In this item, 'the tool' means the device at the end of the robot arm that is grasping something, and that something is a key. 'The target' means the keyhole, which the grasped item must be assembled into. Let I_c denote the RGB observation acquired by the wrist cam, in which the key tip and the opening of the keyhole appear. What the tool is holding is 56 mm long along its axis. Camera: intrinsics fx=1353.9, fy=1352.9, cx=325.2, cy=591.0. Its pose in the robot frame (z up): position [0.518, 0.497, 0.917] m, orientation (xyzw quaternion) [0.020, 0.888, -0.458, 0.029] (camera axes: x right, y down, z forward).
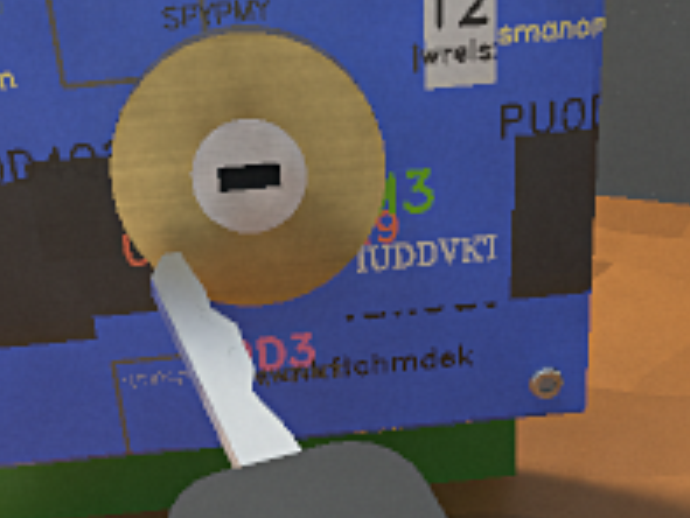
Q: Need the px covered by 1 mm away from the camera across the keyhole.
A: 9.2

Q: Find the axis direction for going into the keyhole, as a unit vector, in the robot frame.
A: [0.06, -1.00, 0.00]

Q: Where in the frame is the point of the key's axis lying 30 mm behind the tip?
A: (270, 463)

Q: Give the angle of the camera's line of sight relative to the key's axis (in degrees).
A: 45 deg

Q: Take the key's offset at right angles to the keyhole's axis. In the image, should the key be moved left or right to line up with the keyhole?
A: Right

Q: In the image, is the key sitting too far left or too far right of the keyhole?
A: Left

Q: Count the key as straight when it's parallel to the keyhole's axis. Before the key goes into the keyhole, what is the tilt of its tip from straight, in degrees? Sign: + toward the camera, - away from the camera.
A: +20°

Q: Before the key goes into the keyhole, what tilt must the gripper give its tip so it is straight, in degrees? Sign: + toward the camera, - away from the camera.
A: -20°

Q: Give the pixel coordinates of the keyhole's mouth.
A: (249, 177)

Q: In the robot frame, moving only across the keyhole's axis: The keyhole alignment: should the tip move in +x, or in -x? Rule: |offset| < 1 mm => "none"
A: -x

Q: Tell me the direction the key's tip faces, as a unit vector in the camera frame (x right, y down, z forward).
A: [-0.38, -0.77, 0.51]

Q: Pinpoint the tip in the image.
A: (171, 261)

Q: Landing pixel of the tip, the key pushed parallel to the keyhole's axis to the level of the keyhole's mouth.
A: (171, 248)

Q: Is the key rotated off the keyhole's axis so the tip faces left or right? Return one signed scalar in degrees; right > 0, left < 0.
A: -20

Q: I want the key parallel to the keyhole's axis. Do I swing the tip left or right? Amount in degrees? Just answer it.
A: Right, 20 deg

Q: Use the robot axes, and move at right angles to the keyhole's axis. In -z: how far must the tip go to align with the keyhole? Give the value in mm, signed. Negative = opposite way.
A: -7

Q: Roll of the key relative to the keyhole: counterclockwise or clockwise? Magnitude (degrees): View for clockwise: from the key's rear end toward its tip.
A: Clockwise, 4 deg

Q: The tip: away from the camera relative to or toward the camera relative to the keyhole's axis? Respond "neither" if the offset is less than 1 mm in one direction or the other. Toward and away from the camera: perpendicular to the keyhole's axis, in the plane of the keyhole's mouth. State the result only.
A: Away

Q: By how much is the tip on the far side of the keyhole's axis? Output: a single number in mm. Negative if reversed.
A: 8

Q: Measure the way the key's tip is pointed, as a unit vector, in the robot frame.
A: [0.35, -0.87, 0.36]

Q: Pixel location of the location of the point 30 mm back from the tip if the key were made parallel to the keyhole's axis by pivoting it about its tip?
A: (163, 387)

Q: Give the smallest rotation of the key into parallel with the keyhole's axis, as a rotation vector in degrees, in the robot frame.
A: [22, 1, -17]
